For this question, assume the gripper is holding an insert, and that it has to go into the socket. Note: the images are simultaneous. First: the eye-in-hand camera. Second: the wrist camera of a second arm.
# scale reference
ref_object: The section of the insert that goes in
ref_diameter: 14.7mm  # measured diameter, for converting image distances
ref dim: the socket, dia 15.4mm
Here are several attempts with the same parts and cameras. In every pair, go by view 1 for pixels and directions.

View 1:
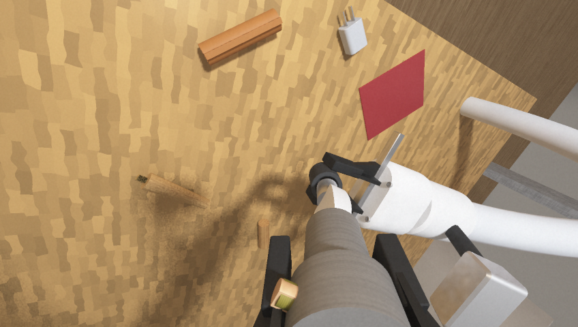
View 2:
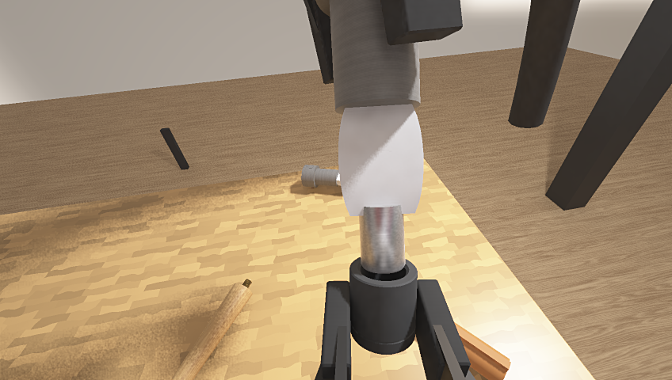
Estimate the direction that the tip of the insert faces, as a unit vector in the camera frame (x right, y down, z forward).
[0.08, -0.30, 0.95]

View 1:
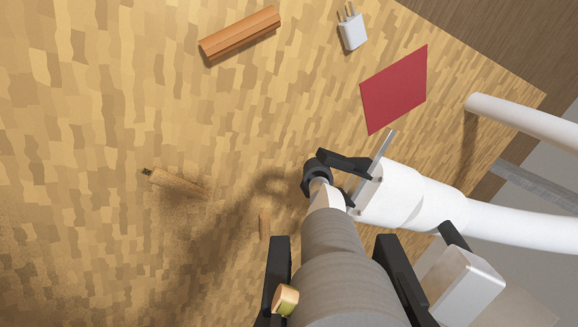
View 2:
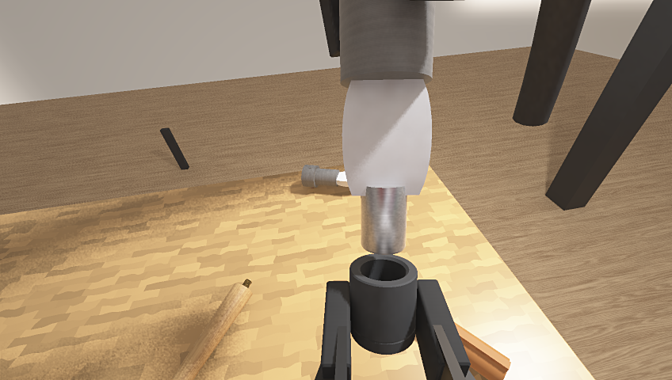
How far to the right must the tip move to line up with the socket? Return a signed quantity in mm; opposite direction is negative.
0.1
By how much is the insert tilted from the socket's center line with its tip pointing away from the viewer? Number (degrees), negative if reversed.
0
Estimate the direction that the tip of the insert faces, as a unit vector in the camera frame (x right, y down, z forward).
[0.02, -0.32, 0.95]

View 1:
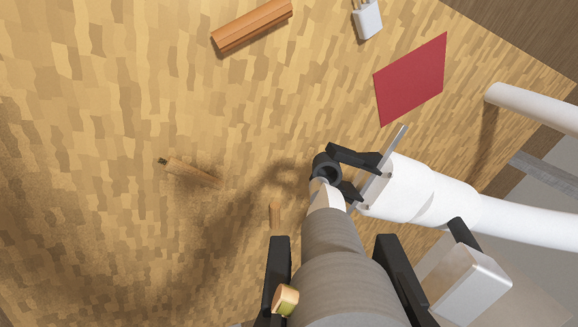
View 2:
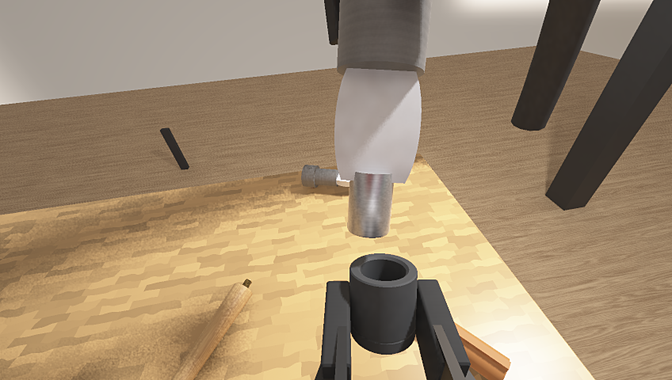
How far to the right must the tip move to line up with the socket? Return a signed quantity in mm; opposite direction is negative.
6.6
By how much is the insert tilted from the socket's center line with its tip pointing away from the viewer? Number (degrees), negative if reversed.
2
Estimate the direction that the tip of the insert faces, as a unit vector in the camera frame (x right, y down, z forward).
[0.02, -0.32, 0.95]

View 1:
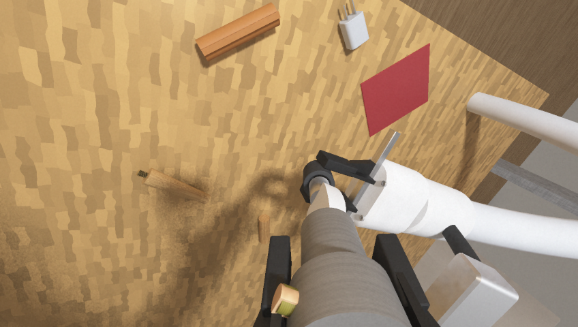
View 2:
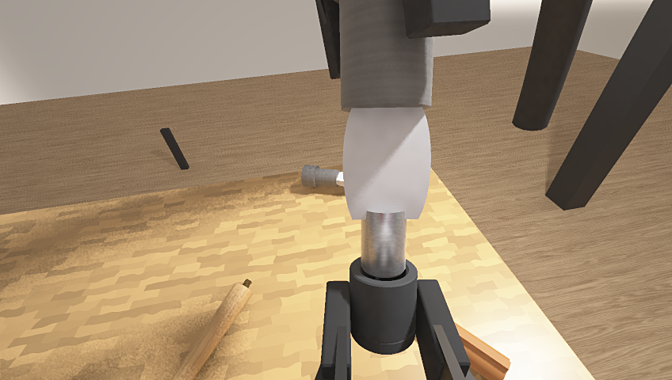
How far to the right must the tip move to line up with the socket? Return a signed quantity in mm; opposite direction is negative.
0.0
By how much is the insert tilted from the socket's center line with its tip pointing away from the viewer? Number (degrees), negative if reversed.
0
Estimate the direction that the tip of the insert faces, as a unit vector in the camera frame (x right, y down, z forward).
[0.02, -0.32, 0.95]
